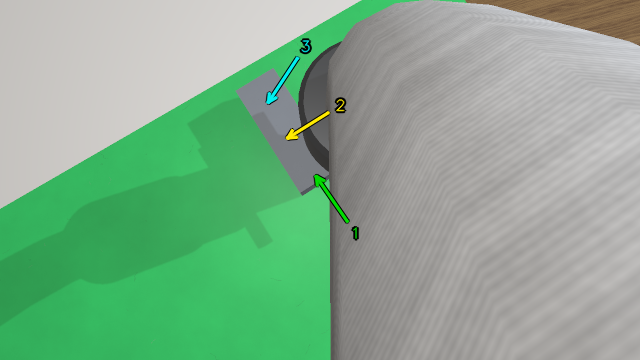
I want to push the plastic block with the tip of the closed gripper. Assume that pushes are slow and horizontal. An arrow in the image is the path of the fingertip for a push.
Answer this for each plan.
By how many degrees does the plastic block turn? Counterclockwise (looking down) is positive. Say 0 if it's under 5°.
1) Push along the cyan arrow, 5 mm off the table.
19
